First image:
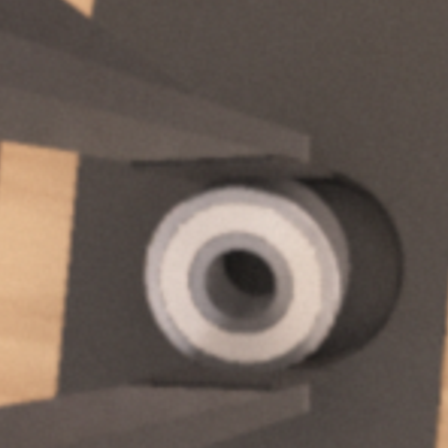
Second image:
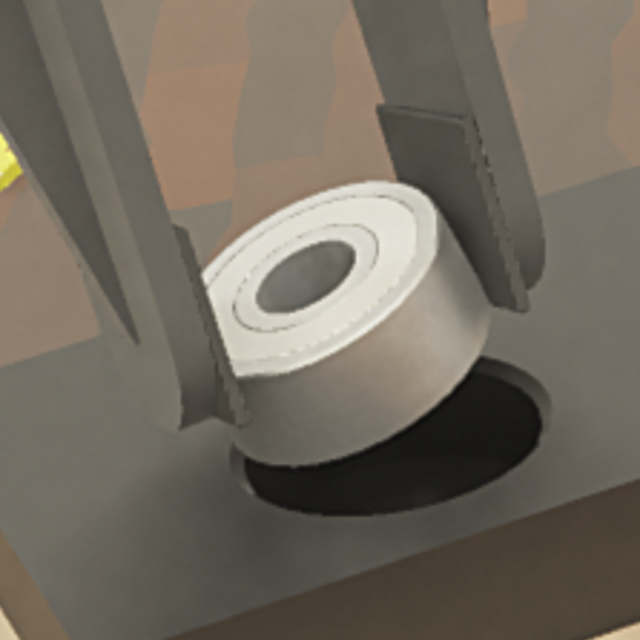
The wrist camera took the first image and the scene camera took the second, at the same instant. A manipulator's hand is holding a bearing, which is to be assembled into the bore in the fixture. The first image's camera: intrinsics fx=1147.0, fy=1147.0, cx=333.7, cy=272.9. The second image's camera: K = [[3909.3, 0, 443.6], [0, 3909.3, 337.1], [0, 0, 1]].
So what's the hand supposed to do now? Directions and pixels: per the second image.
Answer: Tilt the bearing's rear end 17 degrees to the right and 5 degrees away from the viewer, pivoting on its leading end. Move the bearing 2 mm to the right and 6 mm toward the viewer. Then push it straight in.
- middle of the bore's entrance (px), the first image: x=303, y=266
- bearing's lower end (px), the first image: x=256, y=263
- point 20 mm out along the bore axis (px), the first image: x=279, y=260
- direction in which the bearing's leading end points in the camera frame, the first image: [0.14, -0.28, 0.95]
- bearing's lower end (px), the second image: x=358, y=364
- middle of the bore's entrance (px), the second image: x=390, y=431
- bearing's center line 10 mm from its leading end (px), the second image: x=306, y=278
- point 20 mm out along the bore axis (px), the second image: x=353, y=226
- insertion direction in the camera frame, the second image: [0.15, 0.87, 0.46]
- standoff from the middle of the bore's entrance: 4 mm
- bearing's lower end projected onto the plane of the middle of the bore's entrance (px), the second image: x=365, y=405
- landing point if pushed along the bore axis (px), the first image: x=262, y=264
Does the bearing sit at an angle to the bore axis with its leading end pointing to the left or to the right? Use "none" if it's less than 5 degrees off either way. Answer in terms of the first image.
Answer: none
